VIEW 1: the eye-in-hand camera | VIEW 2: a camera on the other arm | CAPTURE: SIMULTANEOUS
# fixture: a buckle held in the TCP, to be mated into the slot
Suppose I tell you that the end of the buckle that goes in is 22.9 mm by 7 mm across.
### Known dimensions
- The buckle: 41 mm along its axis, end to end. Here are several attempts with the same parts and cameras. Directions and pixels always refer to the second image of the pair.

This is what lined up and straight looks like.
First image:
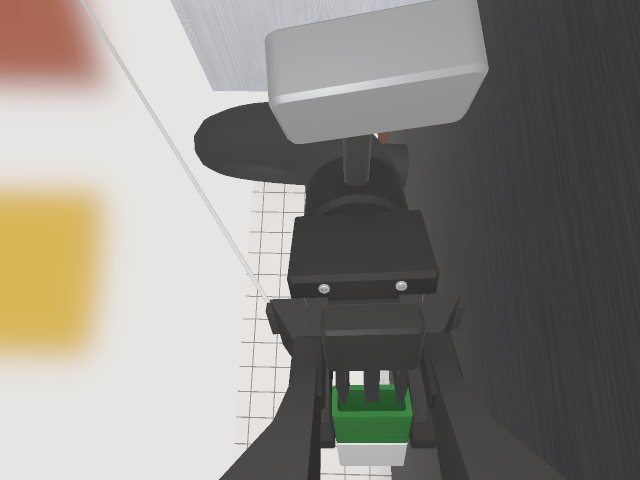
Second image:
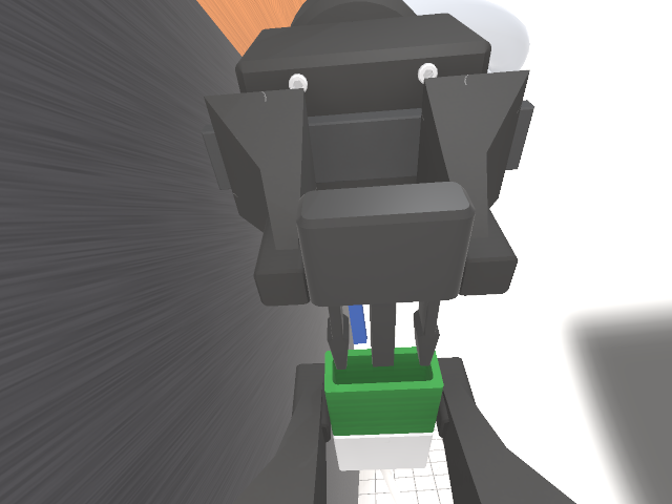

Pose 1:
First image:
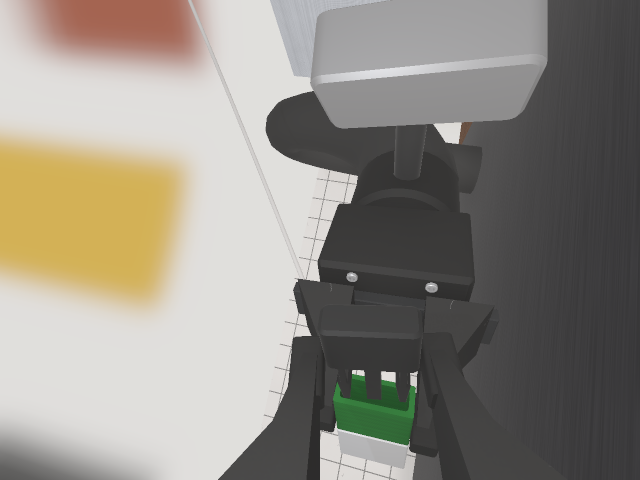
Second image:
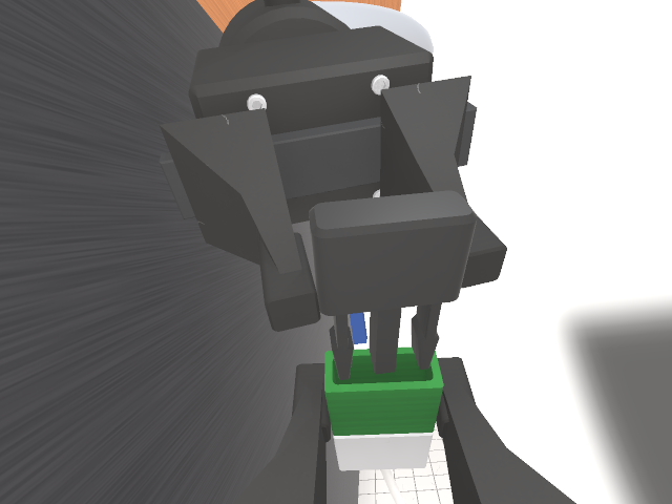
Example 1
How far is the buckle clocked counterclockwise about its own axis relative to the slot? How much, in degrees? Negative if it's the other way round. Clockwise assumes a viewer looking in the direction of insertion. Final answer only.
7
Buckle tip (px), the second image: (381, 361)
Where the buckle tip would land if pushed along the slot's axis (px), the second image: (381, 368)
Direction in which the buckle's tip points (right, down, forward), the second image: [0.04, 0.78, 0.62]

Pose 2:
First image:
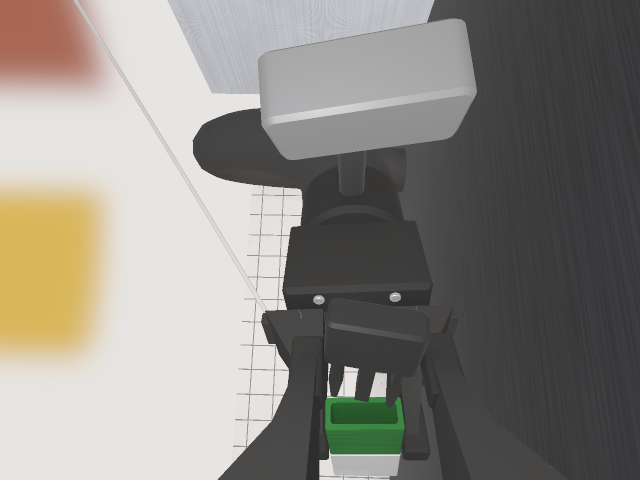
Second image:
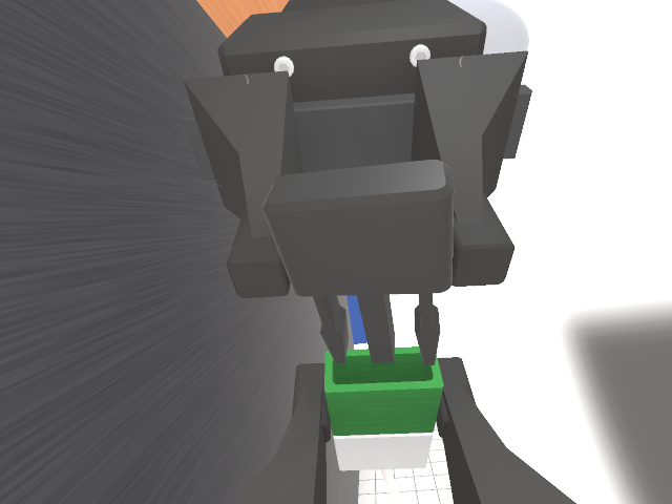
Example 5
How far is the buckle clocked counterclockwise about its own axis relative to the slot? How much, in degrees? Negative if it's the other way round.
-8
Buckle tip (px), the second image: (384, 349)
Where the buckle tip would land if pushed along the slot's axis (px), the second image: (383, 377)
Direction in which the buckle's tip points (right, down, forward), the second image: [0.19, 0.75, 0.64]

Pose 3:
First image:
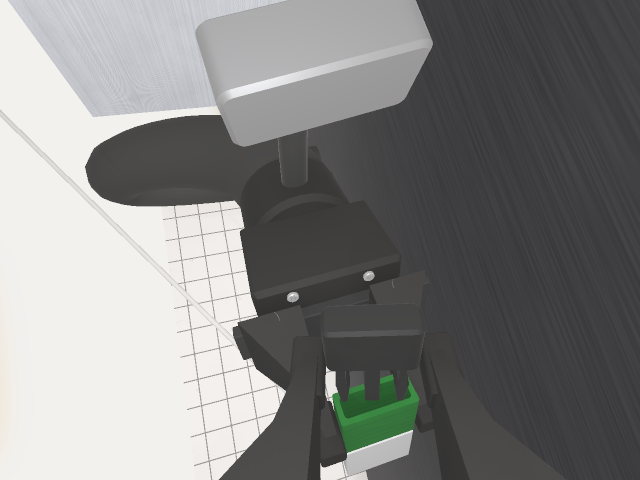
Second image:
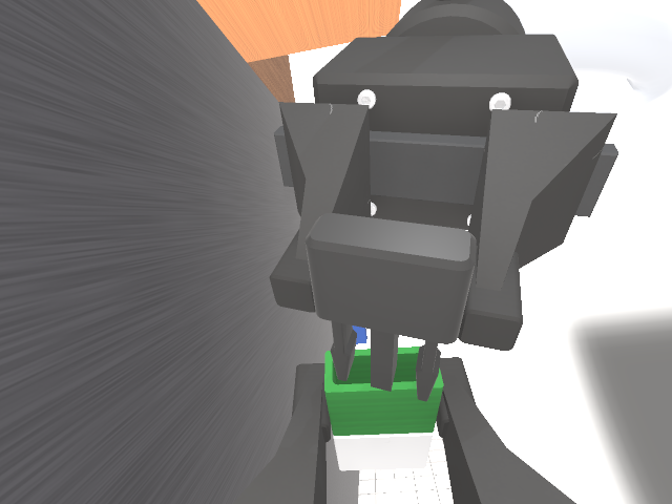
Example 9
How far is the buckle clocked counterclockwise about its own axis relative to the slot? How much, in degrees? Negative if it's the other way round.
-18
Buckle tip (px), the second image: (384, 376)
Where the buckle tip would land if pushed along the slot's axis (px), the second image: (384, 377)
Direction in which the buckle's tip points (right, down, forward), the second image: [0.06, 0.77, 0.64]

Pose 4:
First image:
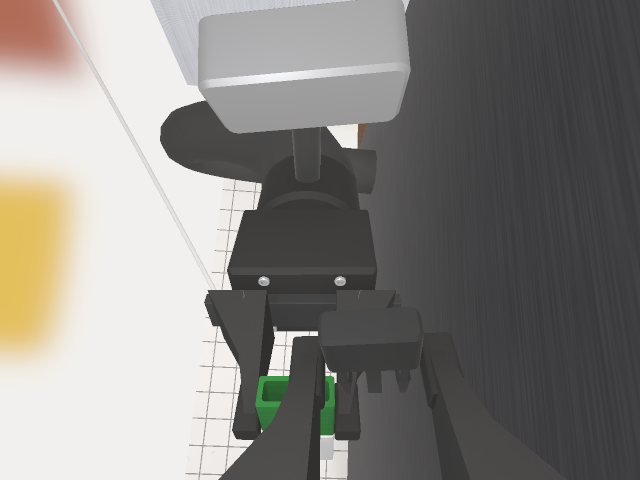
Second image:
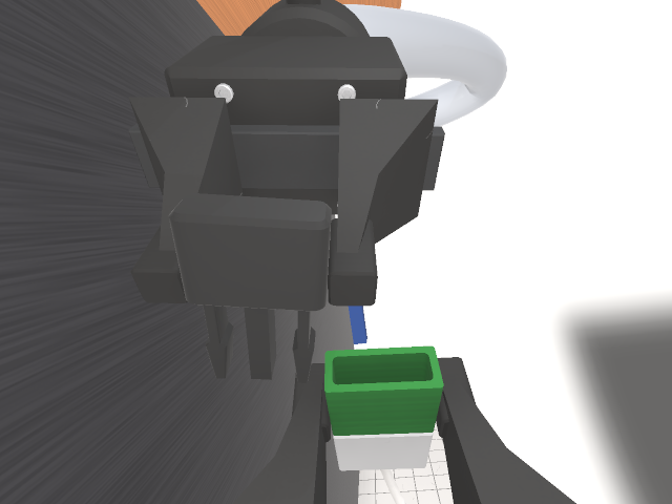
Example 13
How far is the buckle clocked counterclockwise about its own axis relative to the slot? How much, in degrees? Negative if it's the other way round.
-1
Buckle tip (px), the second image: (264, 368)
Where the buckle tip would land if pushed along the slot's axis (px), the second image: (267, 377)
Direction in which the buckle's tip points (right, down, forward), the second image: [-0.06, 0.84, 0.54]
